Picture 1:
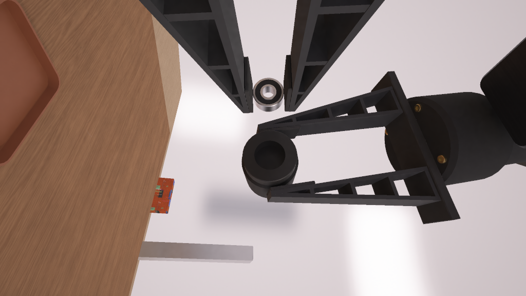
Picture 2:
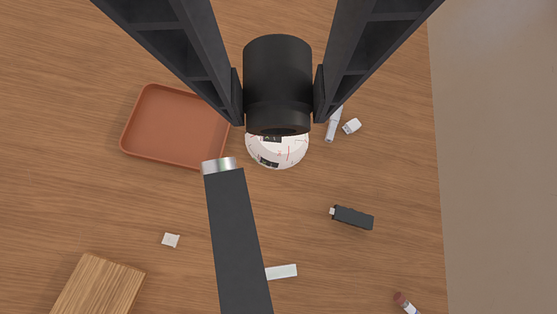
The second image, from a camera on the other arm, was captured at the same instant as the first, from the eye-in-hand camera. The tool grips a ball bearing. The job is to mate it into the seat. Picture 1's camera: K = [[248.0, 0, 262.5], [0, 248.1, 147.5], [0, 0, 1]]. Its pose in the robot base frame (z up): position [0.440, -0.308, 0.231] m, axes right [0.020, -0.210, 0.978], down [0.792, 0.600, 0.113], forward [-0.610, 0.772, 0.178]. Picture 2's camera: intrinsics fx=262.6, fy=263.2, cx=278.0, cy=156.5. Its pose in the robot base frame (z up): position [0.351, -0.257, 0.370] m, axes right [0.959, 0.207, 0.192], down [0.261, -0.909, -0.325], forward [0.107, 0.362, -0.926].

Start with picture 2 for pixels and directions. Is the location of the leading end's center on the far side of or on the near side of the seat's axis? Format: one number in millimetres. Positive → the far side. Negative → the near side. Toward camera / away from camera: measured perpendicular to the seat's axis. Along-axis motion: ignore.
-1.1
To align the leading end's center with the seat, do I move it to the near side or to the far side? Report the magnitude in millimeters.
1.1 mm to the far side
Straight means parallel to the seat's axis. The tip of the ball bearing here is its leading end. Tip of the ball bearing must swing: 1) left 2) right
2
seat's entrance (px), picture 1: (269, 154)
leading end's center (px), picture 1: (268, 97)
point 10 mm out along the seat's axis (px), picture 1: (269, 147)
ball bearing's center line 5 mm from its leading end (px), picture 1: (268, 93)
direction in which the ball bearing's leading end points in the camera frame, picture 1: [0.03, 0.21, 0.98]
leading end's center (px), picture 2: (217, 160)
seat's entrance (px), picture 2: (278, 131)
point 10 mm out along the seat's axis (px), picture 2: (278, 152)
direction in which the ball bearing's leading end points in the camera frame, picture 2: [-0.19, -0.98, 0.05]
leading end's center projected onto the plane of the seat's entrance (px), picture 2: (217, 130)
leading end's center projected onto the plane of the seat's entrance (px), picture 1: (268, 110)
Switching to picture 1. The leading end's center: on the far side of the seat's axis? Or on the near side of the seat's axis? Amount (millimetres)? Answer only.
27.9 mm to the far side
